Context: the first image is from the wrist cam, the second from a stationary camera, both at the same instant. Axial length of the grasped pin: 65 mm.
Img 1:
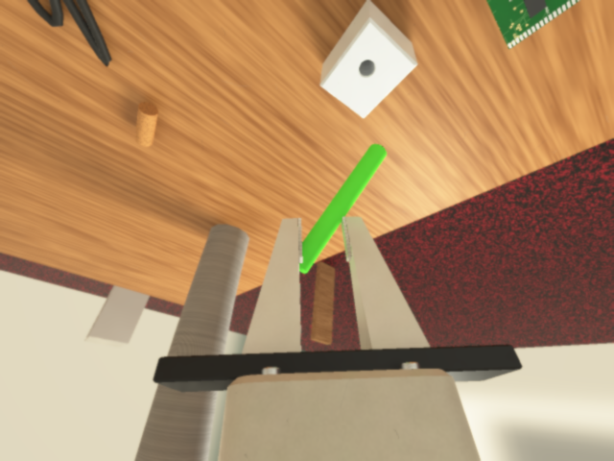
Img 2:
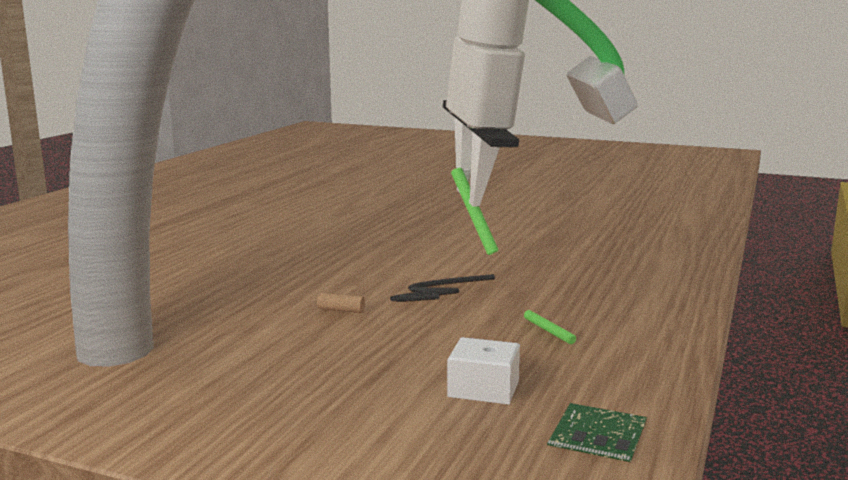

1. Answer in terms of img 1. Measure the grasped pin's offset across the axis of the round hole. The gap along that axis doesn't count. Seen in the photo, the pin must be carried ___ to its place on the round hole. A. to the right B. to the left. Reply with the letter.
B

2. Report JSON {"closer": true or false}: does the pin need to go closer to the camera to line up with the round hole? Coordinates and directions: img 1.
{"closer": true}

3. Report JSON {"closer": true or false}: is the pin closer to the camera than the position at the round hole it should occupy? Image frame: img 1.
{"closer": false}

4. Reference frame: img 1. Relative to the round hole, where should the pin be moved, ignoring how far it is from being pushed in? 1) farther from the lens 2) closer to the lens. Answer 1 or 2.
2

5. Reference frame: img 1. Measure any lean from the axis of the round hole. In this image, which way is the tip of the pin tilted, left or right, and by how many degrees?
Right, 32 degrees

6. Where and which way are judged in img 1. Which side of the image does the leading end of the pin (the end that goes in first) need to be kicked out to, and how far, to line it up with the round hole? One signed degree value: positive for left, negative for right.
32°

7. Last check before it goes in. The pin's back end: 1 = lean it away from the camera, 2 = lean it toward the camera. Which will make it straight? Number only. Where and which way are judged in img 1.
2

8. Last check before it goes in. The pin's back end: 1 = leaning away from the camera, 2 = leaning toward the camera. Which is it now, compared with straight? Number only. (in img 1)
1

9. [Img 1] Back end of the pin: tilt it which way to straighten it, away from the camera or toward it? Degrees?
Toward the camera, 8°
